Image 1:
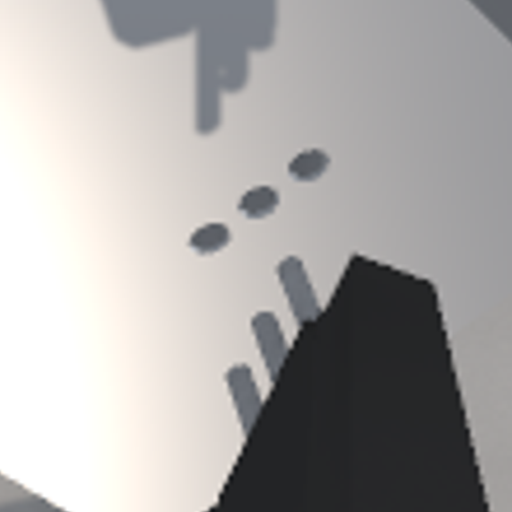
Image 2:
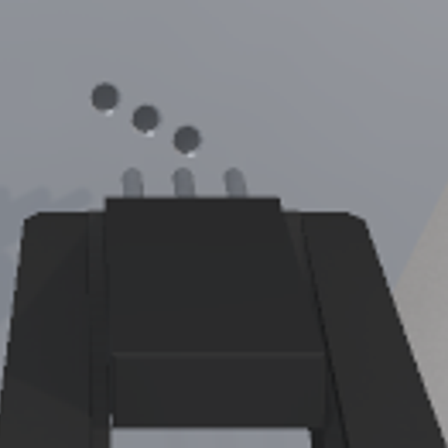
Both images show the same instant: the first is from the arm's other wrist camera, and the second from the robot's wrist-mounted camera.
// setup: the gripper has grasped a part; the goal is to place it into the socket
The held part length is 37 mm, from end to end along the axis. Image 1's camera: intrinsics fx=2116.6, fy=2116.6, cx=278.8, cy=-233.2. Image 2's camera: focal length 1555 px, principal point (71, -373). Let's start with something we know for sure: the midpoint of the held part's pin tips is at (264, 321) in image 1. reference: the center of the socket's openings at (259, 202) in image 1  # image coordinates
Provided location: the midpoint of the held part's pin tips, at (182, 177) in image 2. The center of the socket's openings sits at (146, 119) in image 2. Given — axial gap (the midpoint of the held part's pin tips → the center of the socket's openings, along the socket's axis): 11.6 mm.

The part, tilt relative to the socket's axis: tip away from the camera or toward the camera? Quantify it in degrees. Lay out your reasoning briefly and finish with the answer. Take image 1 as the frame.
Tip at (264, 321)
10 mm back along its center line: (296, 410)
If it were straight, that would be at (302, 426)
The difference has a component of 15.0 px toward the camera
At about 8.59 px/mm, that's 15.0 / 8.59 = 1.7 mm
Its rear end leans asin(1.7 / 10) = 10° that way, so its tip points away from the camera
Final answer: 10 degrees away

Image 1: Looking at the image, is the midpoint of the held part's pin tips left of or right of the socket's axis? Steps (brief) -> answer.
Tip at (264, 321), socket at (259, 202)
Gap along the axis ≈ 11.6 mm
Pushed straight in, it lands at (224, 212)
Its miss has a component of 36.3 px left
Scale that way ≈ 12.52 px/mm
Offset = 36.3 / 12.52 = 2.9 mm
Final answer: Left

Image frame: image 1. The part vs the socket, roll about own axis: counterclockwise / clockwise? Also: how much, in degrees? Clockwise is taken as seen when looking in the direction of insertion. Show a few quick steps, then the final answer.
Across its tip, its midline runs from (253, 319) to (274, 323)
Matched to the socket, that would run from (256, 315) to (271, 328)
So it's rolled about 29° counterclockwise
Final answer: 29 degrees counterclockwise
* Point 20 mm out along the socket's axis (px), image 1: (334, 396)
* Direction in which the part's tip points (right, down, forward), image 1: [-0.24, -0.40, 0.88]
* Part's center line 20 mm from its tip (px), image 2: (199, 277)
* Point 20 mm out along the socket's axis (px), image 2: (185, 180)
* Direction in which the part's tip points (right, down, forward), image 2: [0.00, -0.08, 1.00]
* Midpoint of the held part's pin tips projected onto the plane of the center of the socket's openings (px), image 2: (160, 142)

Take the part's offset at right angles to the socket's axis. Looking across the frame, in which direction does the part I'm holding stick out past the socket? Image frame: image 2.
To the right.

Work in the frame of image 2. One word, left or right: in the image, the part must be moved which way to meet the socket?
left
